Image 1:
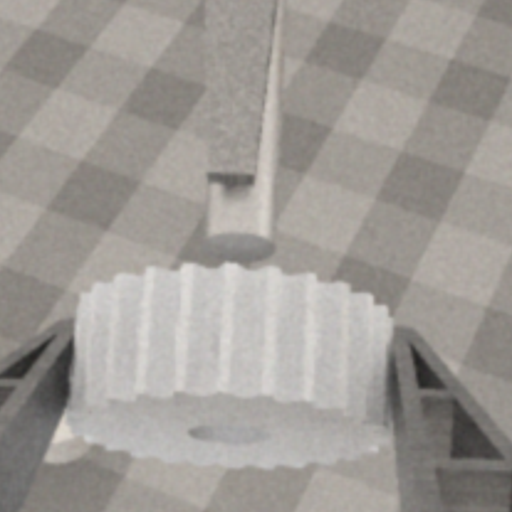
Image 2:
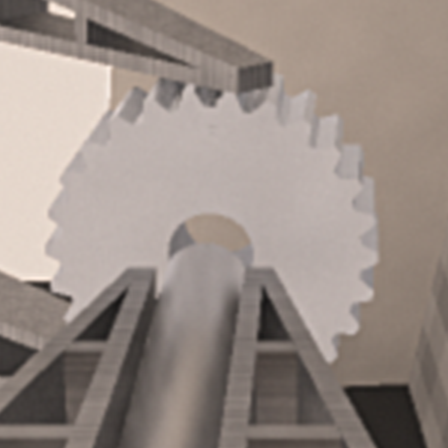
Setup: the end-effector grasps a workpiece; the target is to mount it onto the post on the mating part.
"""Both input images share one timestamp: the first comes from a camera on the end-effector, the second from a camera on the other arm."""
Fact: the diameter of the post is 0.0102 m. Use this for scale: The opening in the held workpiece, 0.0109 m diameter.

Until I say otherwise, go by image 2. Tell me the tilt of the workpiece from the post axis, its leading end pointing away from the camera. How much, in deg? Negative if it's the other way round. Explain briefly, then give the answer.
Leading end at [210, 254]
10 mm back along its center line: [218, 228]
If it were straight, that would be at [215, 229]
The difference has a component of 0.8 px toward the camera
At about 7.1 px/mm, that's 0.8 / 7.1 = 0.1 mm
Its rear end leans asin(0.1 / 10) = 1° that way, so its leading end points away from the camera
Final answer: 1
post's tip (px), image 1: [239, 247]
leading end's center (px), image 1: [236, 319]
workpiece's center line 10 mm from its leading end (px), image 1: [231, 390]
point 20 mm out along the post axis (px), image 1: [231, 384]
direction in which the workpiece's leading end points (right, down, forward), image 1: [0.03, -0.93, 0.36]
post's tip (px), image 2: [205, 283]
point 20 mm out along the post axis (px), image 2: [215, 230]
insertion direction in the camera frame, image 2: [0.00, 0.30, -0.95]
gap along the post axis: 10.8 mm
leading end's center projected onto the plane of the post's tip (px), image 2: [205, 284]
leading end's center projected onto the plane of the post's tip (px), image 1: [240, 247]
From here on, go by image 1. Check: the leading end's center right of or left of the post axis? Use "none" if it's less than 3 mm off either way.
none
